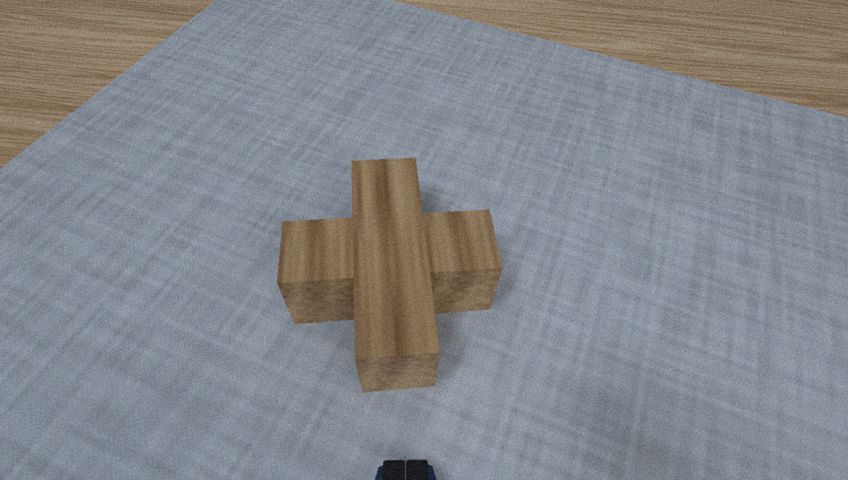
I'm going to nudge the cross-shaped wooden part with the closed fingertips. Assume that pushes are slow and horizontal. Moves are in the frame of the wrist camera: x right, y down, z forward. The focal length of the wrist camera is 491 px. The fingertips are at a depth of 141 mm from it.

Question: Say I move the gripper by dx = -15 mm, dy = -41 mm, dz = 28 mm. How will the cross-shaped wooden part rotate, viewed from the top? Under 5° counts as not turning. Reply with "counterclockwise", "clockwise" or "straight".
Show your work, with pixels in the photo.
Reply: The push goes from (405, 469) to (364, 311).
In the photo, it goes mostly up.
The center of mass is at (390, 267). Projected to the push's height, it's at (391, 281).
The push's line passes left of the center of mass.
Pushing up, left of the center of mass, turns it clockwise.
Answer: clockwise

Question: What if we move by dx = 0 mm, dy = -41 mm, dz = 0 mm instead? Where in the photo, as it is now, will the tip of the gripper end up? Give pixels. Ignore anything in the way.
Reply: (405, 326)
